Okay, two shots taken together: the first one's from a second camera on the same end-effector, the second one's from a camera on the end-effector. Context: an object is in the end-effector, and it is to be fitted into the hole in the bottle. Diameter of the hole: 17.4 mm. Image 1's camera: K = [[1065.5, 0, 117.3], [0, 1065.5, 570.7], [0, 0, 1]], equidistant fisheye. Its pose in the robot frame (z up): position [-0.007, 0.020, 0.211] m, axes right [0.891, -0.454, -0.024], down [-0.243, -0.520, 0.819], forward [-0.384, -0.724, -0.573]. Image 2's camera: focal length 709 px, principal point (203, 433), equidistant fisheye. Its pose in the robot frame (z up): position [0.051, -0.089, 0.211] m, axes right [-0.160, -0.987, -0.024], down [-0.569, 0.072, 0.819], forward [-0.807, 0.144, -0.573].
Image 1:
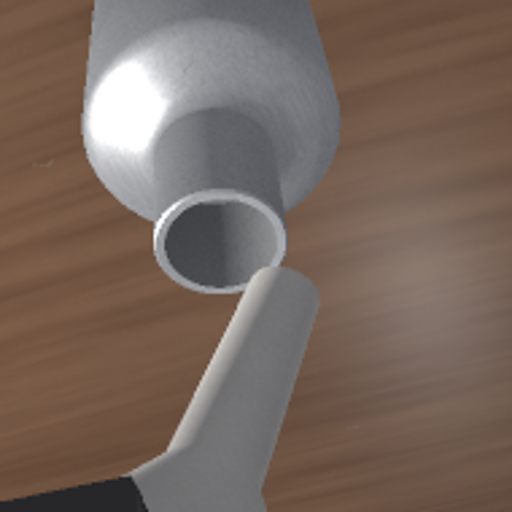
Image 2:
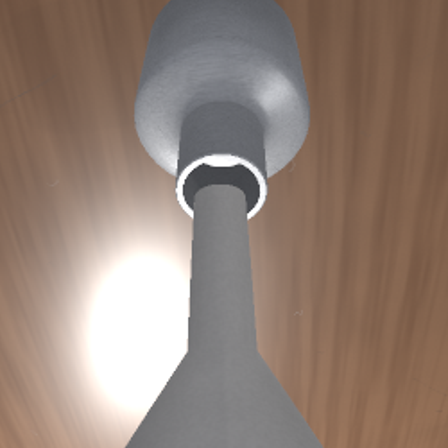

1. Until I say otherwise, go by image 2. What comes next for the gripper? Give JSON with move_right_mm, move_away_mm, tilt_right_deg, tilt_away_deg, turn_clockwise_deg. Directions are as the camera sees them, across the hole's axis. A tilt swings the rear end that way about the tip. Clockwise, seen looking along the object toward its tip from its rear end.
{"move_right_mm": 0.3, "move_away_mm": 8.8, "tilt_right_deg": -1, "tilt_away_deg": -21, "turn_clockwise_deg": 0}
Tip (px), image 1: (285, 292)
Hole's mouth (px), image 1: (221, 244)
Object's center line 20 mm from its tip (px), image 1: (243, 397)
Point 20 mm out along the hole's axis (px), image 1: (227, 331)
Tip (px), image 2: (219, 198)
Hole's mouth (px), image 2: (221, 191)
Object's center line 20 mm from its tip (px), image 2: (221, 287)
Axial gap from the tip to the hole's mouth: 0.0146 m
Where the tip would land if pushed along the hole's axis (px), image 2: (220, 159)
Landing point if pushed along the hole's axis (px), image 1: (276, 231)

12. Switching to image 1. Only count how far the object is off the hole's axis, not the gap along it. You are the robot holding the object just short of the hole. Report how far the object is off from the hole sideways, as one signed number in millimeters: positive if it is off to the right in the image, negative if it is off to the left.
+8.6 mm

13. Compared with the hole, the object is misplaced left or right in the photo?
Right

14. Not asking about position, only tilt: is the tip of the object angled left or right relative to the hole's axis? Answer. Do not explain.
Right

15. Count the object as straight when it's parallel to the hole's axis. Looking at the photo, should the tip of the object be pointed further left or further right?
It should be pointed further left.
